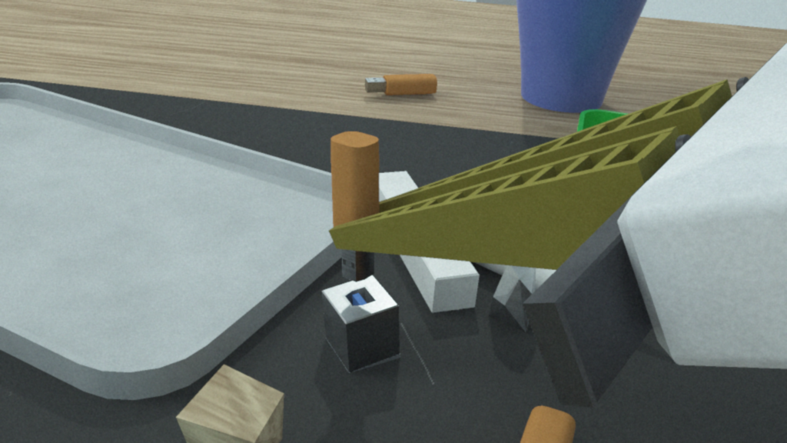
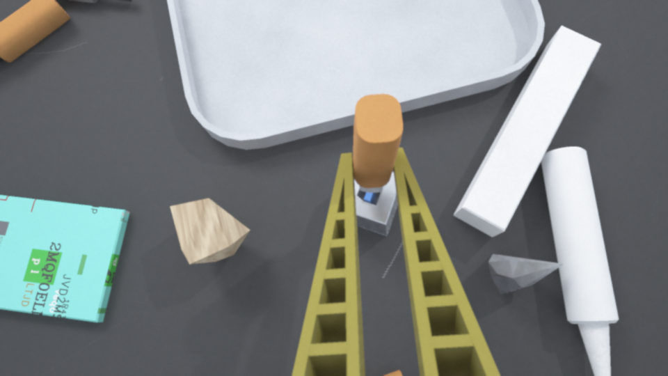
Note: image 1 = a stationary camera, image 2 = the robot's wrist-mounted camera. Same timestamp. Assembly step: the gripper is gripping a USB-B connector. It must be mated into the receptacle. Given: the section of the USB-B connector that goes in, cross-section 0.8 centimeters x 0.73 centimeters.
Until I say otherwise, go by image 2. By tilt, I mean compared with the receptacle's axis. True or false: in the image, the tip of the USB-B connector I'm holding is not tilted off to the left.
False
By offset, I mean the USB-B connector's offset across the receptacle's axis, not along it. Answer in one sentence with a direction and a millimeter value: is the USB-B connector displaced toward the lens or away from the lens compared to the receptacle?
It is displaced 1 mm away from the lens.
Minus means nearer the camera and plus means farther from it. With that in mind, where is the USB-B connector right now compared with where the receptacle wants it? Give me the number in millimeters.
+1 mm
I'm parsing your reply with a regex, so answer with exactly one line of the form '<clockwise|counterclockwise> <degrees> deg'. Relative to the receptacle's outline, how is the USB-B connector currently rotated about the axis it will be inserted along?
counterclockwise 24 deg
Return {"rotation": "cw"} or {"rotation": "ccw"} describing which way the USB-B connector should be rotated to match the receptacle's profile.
{"rotation": "cw"}
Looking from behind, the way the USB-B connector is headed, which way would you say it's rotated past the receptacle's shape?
Counterclockwise.
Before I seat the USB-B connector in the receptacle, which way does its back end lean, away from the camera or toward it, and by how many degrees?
Away from the camera, by 2 degrees.
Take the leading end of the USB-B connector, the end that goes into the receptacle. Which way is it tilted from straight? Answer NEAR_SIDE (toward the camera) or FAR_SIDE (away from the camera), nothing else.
NEAR_SIDE
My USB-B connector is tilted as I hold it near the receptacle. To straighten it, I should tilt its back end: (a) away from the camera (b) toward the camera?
b
